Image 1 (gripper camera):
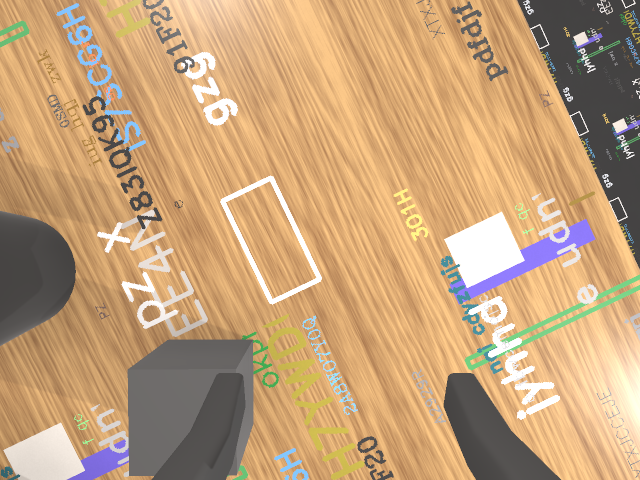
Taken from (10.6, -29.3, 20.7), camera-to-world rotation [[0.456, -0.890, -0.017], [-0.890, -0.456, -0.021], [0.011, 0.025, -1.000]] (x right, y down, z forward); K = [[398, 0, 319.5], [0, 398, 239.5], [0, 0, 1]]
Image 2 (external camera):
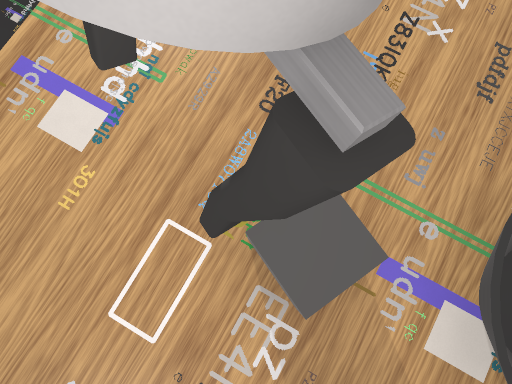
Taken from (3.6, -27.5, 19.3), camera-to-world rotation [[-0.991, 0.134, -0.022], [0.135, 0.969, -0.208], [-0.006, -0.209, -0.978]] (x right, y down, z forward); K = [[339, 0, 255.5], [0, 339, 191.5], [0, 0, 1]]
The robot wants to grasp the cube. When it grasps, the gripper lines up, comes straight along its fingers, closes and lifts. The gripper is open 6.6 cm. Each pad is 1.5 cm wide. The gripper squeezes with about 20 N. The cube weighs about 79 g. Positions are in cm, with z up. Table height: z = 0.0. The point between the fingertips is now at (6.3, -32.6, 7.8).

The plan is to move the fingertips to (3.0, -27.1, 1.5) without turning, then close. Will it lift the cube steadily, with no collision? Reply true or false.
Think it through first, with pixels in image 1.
Open fingertips: (135, 350) and (272, 350)
Their height above the table: 1.5 cm
Way in: clear.
The fingers overlap it by 3.4 cm from their tips.
Width at the pads: 4.3 cm
Once gripped, the pads press on it head-on.
Weight: about 79 g
Center of mass: (198, 399)
The pads can hold that.
Answer: true

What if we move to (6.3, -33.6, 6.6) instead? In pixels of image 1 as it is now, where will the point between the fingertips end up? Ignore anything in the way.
(368, 391)

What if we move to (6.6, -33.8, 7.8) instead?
(384, 400)

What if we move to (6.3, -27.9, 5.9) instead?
(230, 315)

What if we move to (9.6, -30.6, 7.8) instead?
(338, 274)

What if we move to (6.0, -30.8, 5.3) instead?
(295, 353)

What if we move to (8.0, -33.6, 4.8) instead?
(381, 336)

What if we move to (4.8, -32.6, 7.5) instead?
(324, 426)
